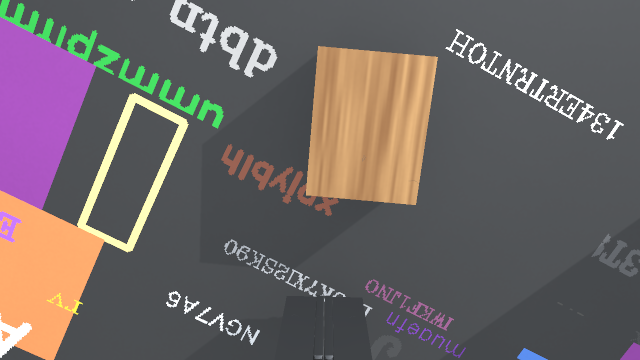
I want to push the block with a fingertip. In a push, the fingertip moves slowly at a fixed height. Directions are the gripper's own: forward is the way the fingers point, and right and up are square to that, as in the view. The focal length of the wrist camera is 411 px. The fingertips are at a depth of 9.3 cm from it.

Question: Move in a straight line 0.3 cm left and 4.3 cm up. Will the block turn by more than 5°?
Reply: Yes.
